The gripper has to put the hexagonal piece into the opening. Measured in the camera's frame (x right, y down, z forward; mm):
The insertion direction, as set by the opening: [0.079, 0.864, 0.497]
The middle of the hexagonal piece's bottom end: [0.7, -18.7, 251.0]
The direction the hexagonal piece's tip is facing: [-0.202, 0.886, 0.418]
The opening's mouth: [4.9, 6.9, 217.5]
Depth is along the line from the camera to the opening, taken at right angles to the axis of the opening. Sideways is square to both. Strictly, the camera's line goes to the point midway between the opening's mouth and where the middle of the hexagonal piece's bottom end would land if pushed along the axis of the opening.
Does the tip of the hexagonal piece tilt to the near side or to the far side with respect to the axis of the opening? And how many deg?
4° to the near side

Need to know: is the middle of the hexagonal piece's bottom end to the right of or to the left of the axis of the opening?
left

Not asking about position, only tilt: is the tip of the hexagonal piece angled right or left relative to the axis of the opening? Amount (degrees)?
16° left

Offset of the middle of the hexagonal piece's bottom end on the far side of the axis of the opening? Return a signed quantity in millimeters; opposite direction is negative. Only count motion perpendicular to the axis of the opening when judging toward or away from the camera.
41.9
